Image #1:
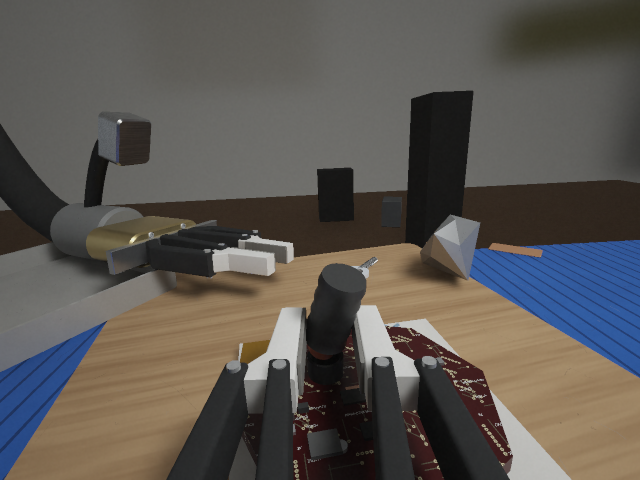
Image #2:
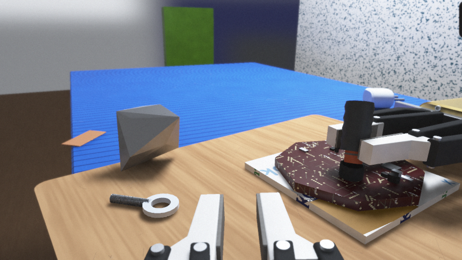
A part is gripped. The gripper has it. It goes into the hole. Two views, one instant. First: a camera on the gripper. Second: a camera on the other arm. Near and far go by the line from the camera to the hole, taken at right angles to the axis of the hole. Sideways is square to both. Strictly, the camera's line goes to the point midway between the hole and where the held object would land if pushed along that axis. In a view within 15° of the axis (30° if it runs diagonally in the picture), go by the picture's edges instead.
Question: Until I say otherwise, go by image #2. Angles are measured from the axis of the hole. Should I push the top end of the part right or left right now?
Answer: Right
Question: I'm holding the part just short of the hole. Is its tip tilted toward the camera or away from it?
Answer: Toward the camera.
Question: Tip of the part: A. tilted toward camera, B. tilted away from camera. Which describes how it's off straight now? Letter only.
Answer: A
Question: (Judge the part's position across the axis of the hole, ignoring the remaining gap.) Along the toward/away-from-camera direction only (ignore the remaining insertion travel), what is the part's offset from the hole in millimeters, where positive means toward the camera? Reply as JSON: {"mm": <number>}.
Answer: {"mm": 2}
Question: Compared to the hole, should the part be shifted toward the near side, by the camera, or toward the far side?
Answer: Toward the far side, 2 mm.
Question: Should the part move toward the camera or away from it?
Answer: away
